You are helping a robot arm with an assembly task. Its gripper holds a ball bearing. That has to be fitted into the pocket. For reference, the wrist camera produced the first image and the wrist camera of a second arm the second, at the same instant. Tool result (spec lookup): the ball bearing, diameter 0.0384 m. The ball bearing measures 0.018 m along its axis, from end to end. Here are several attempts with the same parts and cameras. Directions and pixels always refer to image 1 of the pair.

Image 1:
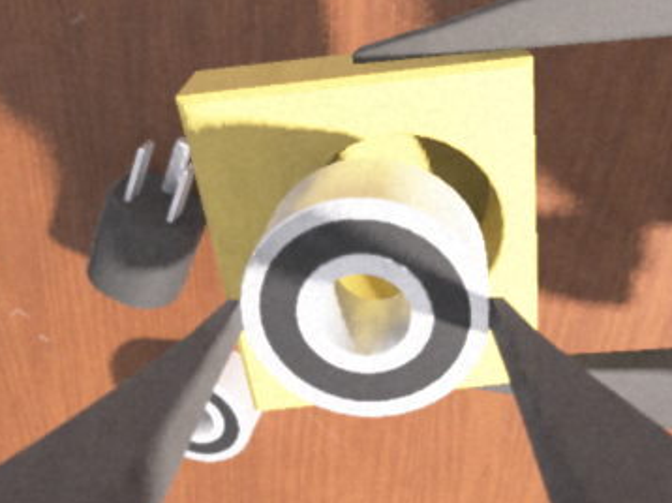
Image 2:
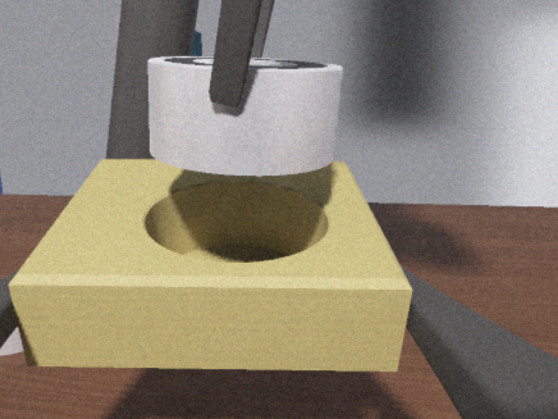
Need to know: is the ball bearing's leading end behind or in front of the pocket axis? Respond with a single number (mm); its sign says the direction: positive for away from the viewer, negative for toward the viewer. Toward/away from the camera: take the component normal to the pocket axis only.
-0.7
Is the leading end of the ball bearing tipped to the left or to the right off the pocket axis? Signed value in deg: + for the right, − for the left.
6
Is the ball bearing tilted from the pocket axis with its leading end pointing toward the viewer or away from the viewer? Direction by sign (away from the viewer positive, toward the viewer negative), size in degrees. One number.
1

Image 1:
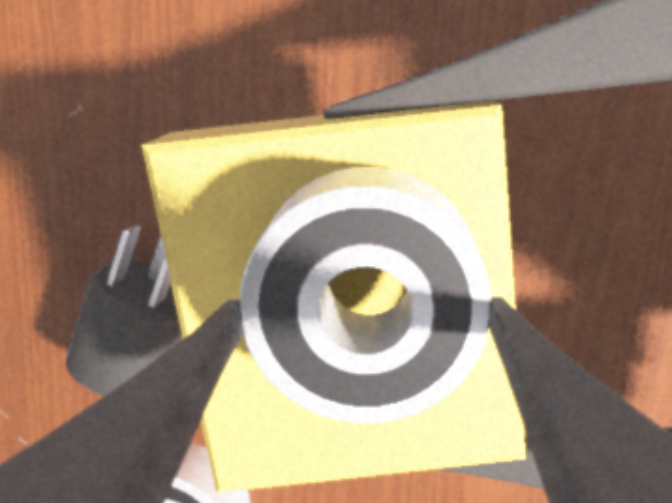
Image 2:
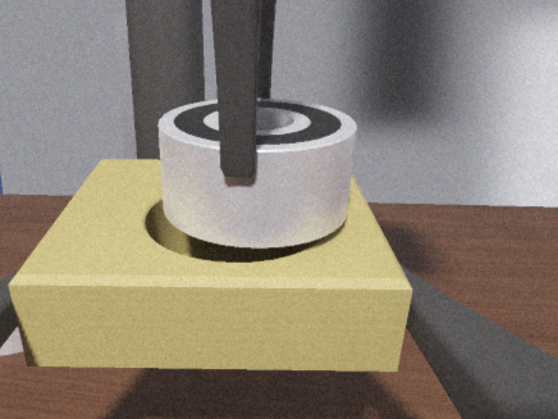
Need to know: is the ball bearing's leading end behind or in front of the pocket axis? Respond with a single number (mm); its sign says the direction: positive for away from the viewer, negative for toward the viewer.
-3.8
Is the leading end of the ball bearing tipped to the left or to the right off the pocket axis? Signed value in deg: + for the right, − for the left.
0
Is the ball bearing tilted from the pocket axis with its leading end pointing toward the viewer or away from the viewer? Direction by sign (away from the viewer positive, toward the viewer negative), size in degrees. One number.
0

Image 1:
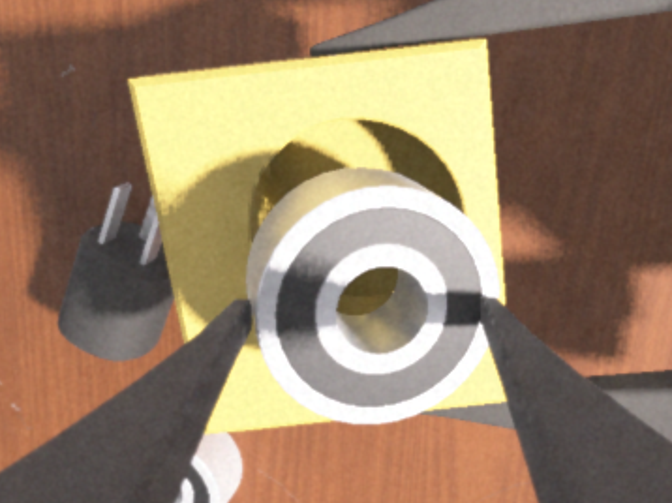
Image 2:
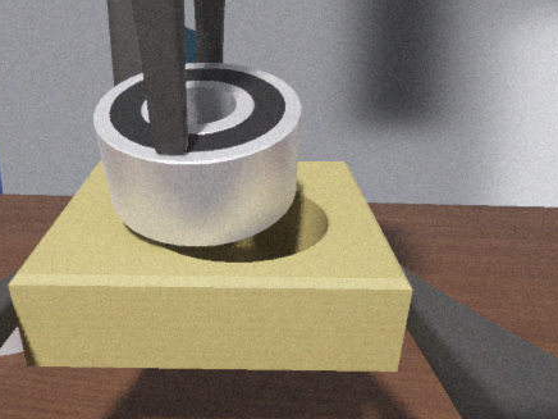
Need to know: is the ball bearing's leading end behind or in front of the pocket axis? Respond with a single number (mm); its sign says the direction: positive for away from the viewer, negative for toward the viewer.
6.8
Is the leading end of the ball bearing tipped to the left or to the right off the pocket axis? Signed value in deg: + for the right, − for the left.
-14
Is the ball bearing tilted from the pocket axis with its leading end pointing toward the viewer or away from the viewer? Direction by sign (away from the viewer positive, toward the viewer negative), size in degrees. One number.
2

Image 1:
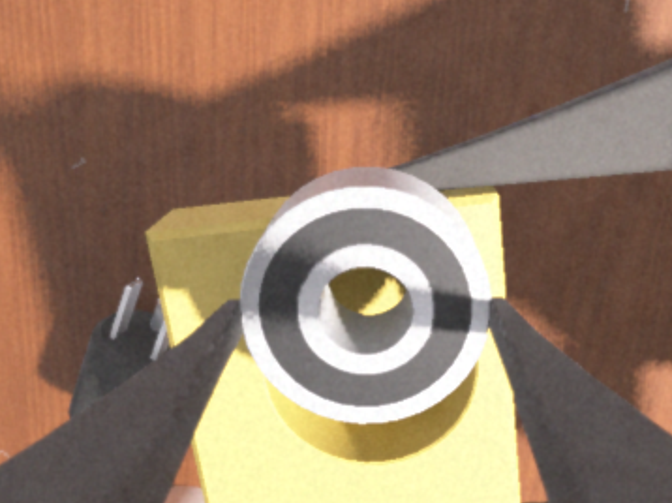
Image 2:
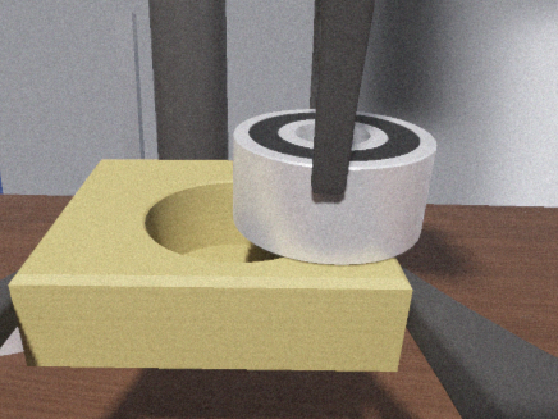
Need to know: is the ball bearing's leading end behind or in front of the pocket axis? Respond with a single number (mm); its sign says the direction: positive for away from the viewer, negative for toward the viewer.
-18.5
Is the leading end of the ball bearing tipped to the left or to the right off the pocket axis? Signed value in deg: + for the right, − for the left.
0
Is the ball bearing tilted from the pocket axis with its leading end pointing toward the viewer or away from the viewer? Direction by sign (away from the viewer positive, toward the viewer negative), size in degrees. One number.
0
